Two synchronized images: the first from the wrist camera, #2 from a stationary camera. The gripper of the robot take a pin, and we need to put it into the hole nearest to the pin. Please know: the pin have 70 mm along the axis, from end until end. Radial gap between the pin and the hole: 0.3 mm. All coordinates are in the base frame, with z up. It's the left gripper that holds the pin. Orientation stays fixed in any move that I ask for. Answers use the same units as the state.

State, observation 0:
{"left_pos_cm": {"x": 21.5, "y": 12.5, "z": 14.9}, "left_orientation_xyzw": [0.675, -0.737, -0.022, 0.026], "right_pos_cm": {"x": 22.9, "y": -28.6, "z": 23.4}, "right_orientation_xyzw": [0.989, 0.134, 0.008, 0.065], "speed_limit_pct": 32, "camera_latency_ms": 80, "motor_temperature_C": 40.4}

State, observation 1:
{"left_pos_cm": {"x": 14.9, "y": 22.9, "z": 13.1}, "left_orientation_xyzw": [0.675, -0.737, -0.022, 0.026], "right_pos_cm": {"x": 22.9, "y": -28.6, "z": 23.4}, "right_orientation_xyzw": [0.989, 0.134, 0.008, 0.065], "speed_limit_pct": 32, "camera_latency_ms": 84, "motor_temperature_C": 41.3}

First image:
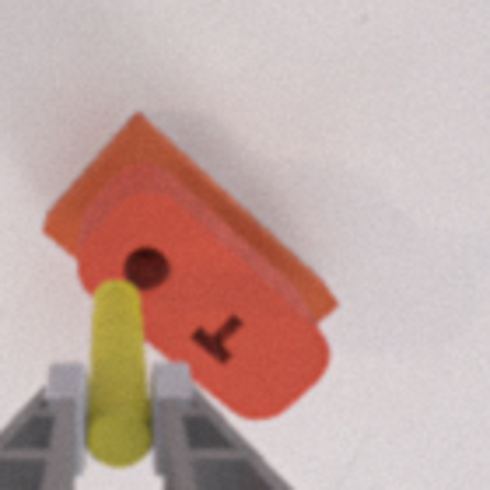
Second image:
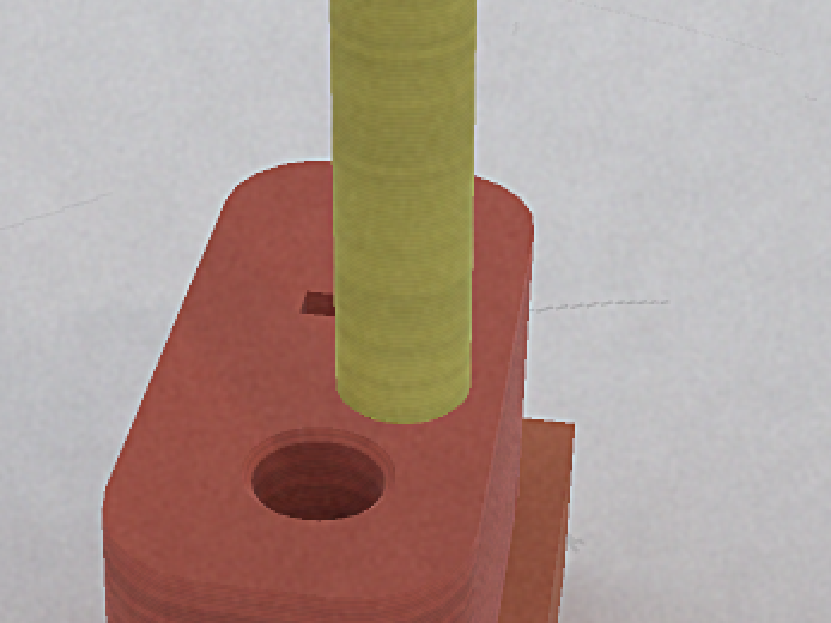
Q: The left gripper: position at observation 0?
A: {"x": 21.5, "y": 12.5, "z": 14.9}
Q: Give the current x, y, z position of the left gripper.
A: {"x": 14.9, "y": 22.9, "z": 13.1}
